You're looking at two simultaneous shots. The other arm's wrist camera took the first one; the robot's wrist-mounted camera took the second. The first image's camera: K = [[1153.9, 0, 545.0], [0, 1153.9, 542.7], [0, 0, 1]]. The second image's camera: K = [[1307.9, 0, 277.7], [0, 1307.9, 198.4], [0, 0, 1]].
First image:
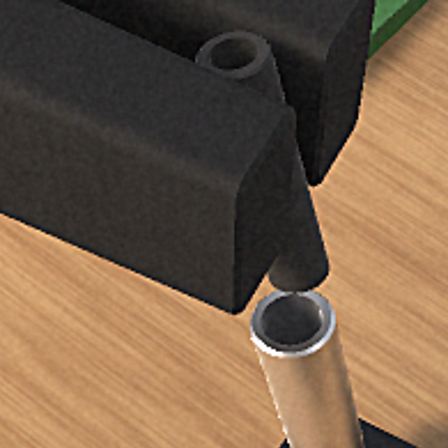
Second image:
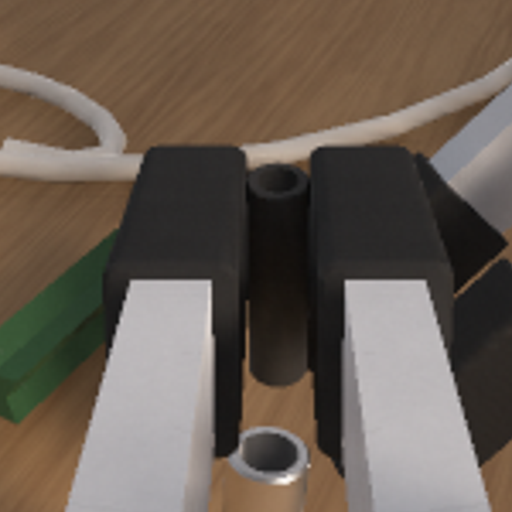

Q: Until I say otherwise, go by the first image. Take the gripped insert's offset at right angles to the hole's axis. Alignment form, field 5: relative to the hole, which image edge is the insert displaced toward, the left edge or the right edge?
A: Right edge
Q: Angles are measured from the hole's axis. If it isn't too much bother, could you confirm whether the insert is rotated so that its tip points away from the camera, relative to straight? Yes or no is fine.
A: No
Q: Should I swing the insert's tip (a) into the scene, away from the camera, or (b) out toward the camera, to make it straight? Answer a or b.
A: a
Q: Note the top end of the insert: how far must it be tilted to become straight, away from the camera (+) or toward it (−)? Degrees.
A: -7°
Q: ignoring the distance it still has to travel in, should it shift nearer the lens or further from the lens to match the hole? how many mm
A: further from the lens, 2 mm
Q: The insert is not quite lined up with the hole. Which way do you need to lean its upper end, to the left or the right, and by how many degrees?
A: To the right, 2°
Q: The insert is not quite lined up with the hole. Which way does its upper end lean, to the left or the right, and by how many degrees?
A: To the left, 2°
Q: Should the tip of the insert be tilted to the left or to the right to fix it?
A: The tip should be tilted to the left.
